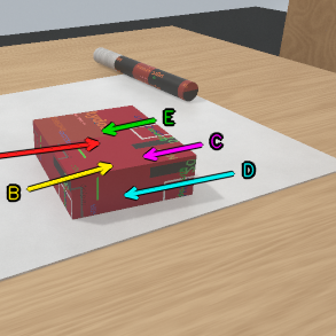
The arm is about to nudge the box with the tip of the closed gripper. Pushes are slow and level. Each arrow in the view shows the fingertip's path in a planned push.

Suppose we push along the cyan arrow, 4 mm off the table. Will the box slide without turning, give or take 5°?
No

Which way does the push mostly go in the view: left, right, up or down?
left
